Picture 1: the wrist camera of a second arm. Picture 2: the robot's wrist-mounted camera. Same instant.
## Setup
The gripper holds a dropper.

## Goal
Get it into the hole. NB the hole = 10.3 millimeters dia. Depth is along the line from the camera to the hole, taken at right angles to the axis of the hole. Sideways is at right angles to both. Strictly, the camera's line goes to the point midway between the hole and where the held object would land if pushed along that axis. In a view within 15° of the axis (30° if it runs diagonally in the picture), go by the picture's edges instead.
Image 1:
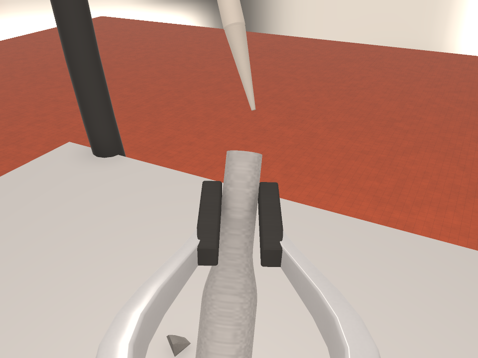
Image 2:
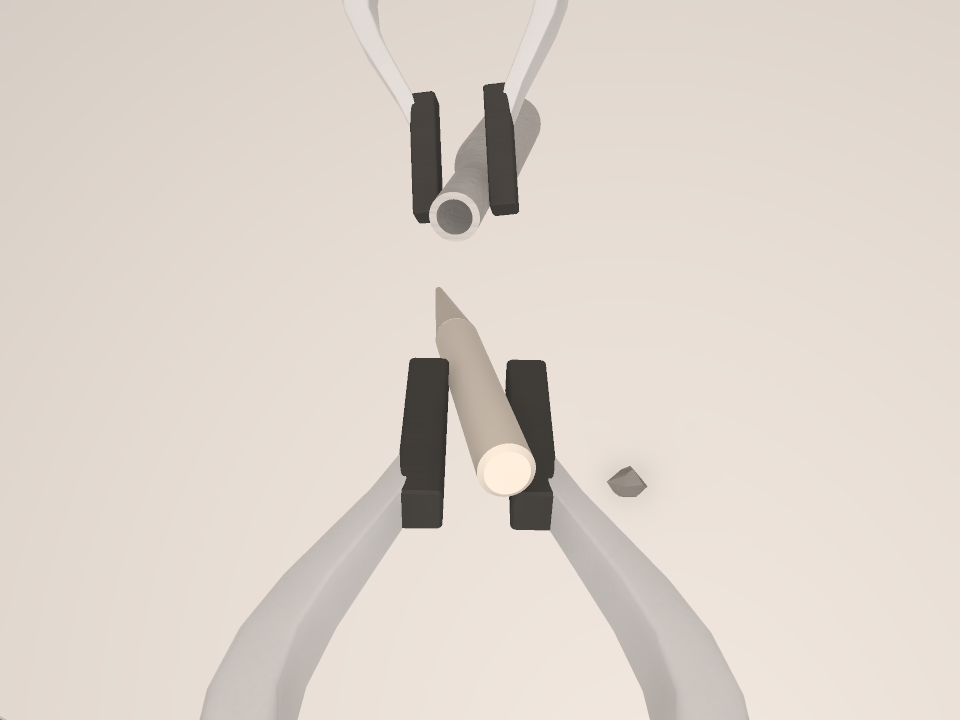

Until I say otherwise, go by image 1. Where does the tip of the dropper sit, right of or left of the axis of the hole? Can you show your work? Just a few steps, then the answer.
Tip at (253, 109), hole at (244, 153)
Gap along the axis ≈ 21.3 mm
Pushed straight in, it lands at (248, 157)
Its miss has a component of 4.6 px right
Scale that way ≈ 2.37 px/mm
Offset = 4.6 / 2.37 = 1.9 mm
=> right
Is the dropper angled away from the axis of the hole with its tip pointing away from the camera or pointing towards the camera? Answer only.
away
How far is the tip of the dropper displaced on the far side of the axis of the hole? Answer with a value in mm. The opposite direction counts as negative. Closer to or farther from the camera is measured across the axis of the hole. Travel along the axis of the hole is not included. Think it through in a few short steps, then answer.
Image 1: tip at (253, 109), hole at (244, 153)
Image 2: tip at (438, 290), hole at (454, 217)
Let g be the gap along the axis, d the offset away from image 1's camera, and s the offset to the right in image 1
s ≈ 1.9 mm
In image 1 it looks 19.4 mm out along the axis: 0.99 g - 0.13 d = 19.4
In image 2 it looks 18.6 mm out along the axis: 0.35 g + 0.73 d + 0.58 s = 18.6
Solving: g = 21.4 mm, d = 13.7 mm
=> 13.7
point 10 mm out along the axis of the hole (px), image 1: (247, 129)
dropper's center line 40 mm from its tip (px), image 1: (233, 22)
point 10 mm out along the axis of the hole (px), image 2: (447, 228)
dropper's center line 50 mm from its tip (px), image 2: (464, 357)
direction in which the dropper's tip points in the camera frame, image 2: [-0.16, -0.35, 0.92]
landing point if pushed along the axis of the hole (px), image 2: (453, 263)
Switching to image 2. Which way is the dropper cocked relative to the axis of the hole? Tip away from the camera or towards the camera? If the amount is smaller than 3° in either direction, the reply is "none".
away
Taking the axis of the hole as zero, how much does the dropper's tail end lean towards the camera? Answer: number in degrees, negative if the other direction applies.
14
